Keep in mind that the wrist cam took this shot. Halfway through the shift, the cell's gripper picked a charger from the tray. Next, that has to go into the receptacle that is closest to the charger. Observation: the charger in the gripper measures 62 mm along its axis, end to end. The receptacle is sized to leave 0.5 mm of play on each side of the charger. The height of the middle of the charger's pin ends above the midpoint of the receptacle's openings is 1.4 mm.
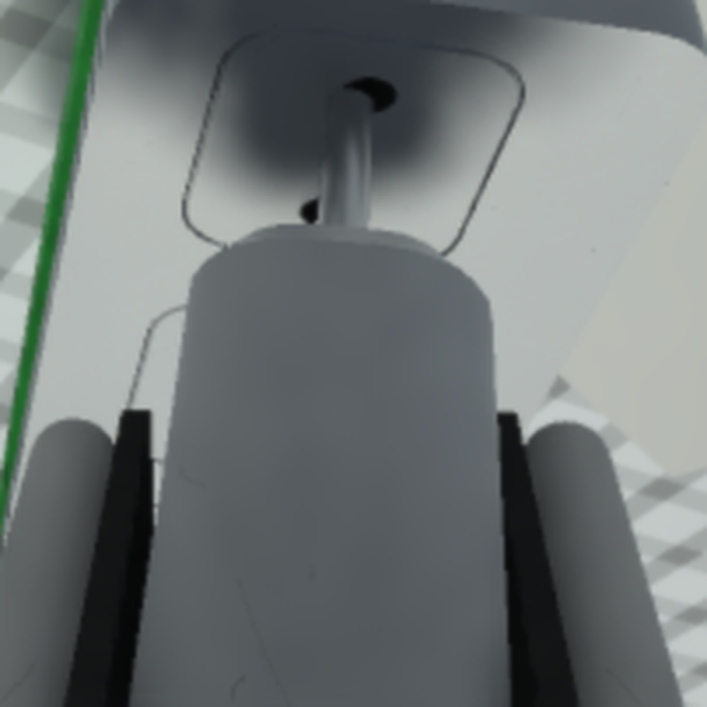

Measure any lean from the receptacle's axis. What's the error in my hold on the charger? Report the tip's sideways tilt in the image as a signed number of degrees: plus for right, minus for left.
4°

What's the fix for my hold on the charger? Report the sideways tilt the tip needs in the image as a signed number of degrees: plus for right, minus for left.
-4°

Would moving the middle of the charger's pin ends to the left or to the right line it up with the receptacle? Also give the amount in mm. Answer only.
0.2 mm left

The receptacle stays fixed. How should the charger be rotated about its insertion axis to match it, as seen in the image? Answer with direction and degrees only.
clockwise 12 degrees

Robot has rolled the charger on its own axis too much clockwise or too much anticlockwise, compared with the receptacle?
anticlockwise

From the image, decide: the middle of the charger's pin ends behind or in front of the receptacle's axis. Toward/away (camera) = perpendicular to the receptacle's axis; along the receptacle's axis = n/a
in front

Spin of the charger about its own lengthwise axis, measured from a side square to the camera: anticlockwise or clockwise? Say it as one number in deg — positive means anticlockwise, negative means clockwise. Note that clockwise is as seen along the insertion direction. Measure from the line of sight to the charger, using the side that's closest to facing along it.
1

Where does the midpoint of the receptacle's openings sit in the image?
(346, 156)

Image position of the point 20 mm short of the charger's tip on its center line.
(338, 395)

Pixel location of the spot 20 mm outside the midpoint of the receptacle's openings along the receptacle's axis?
(353, 385)

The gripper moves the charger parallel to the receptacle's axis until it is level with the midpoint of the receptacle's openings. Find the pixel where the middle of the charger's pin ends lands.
(348, 150)

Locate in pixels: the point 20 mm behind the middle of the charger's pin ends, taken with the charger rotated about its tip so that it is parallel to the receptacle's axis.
(356, 398)
